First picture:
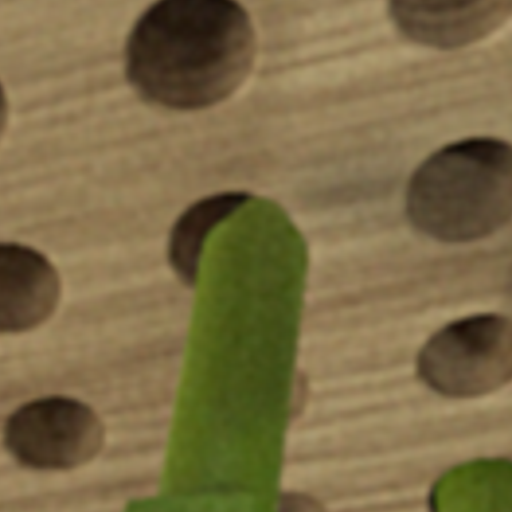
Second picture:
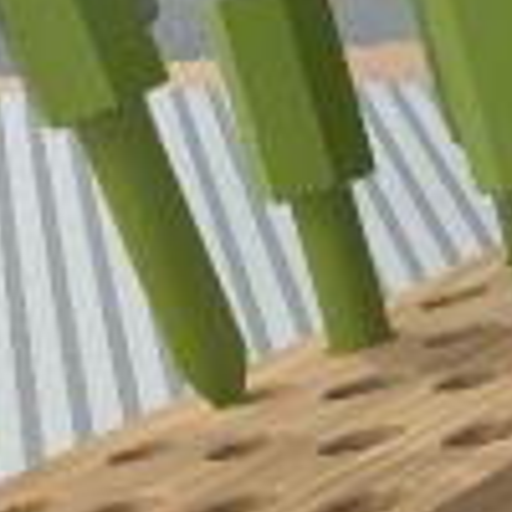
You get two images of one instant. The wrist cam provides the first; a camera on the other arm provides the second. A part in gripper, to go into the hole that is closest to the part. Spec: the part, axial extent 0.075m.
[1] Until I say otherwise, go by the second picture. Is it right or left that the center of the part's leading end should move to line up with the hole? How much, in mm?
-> 1.0 mm right
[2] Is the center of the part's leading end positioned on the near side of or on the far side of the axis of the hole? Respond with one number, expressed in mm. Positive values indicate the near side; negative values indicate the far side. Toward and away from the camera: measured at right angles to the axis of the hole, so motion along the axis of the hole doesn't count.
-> -6.9
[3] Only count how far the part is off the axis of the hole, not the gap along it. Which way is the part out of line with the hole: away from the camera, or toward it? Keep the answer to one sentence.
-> It is out of line away from the camera.
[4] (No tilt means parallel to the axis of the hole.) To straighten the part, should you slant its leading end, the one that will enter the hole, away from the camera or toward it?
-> toward
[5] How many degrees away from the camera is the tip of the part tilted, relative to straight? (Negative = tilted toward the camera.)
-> 6°
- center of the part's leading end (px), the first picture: [262, 217]
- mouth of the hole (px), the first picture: [228, 245]
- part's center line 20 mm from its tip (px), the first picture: [239, 361]
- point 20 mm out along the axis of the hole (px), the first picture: [237, 377]
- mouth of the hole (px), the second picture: [250, 443]
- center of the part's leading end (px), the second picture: [230, 401]
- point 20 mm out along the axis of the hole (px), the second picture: [207, 298]
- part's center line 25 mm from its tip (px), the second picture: [159, 232]
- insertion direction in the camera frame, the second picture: [0.28, 0.95, 0.10]
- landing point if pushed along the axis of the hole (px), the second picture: [240, 435]
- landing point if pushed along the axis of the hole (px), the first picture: [259, 187]
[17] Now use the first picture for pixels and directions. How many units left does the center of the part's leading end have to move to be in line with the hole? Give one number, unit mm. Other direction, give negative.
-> 3.4
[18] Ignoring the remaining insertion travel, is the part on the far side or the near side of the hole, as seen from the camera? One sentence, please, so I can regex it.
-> It is on the near side.
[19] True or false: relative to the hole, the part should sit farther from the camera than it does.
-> True
